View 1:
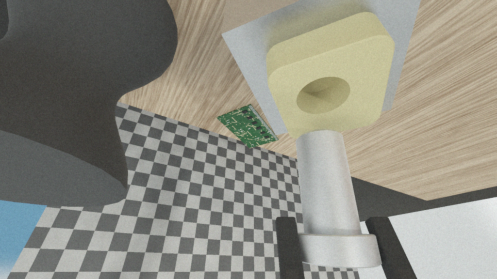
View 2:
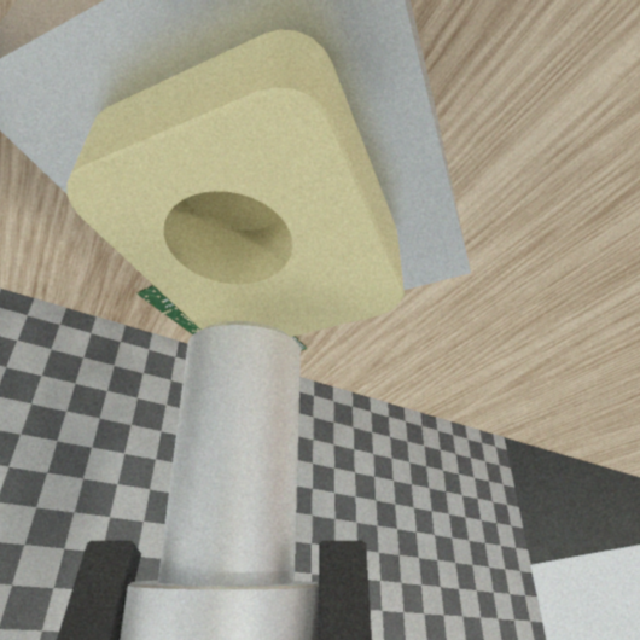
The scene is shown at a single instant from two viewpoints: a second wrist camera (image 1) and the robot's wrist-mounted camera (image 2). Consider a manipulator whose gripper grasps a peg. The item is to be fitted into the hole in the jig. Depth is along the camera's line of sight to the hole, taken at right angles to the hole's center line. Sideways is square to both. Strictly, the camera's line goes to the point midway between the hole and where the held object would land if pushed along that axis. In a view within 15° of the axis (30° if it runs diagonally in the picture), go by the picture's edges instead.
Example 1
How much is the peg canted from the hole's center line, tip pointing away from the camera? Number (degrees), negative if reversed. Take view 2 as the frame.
-9

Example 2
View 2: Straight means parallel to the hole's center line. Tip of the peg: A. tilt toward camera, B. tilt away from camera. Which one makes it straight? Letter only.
B

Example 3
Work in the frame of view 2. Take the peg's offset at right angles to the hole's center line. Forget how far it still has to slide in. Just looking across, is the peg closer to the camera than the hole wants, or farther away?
farther away

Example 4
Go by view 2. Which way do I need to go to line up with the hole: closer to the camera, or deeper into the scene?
Closer to the camera.

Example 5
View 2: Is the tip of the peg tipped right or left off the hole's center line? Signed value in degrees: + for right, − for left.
-2

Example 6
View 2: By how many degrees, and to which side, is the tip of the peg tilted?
2° to the left
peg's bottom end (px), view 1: [318, 137]
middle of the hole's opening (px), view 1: [322, 97]
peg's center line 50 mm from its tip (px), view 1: [331, 228]
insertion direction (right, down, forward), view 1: [0.00, -0.84, 0.55]
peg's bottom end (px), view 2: [245, 341]
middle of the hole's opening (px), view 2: [229, 242]
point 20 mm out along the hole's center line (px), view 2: [218, 317]
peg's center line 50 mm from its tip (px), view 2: [228, 570]
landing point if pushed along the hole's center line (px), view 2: [249, 304]
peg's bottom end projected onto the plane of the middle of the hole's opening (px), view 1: [314, 122]

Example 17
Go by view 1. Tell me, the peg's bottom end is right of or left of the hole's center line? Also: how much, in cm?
left, 0.73 cm
